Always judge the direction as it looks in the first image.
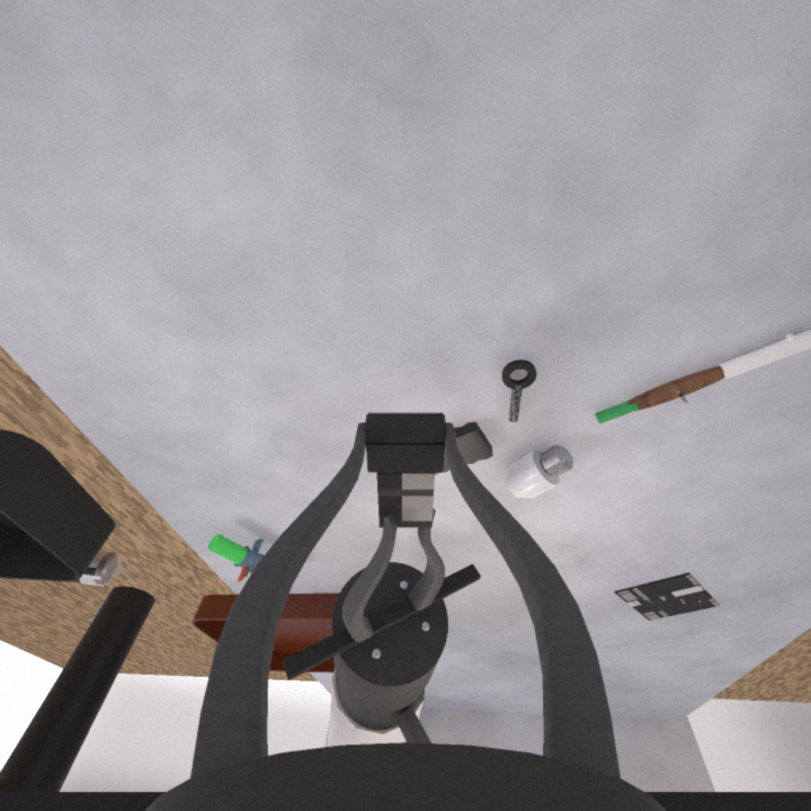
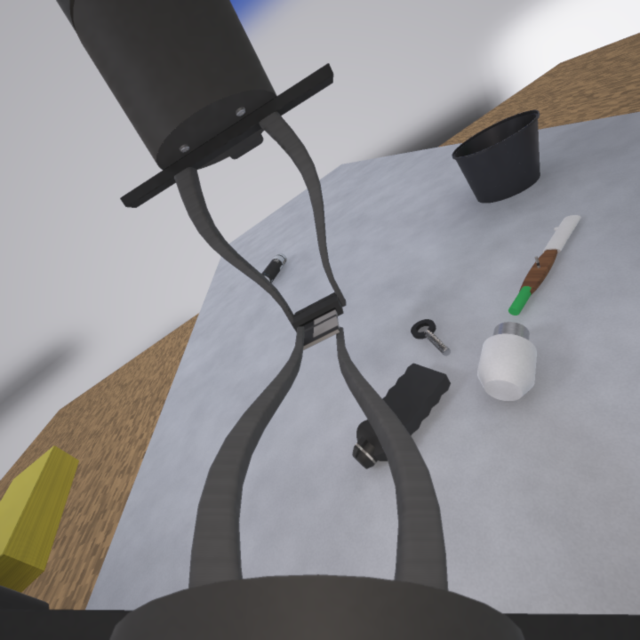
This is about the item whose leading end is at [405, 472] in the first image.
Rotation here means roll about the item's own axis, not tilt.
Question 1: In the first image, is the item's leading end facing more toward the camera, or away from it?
Toward
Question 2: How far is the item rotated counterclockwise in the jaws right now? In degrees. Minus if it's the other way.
-29
